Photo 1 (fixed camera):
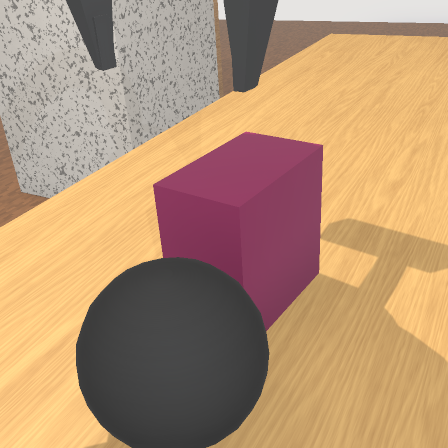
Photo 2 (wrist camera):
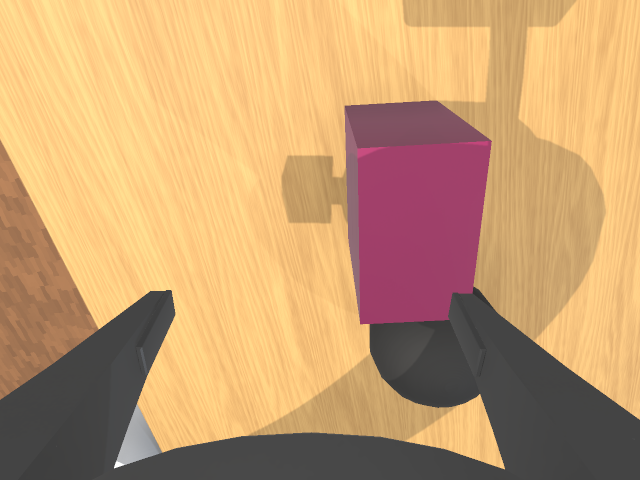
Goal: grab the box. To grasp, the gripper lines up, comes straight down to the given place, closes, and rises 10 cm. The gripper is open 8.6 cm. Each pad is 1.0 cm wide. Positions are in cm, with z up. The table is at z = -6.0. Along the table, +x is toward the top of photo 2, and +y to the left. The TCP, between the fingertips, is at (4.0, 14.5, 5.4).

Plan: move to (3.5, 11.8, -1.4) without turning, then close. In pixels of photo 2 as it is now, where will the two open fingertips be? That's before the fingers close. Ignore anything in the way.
(278, 223) and (467, 225)

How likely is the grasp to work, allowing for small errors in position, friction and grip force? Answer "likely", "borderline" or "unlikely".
likely
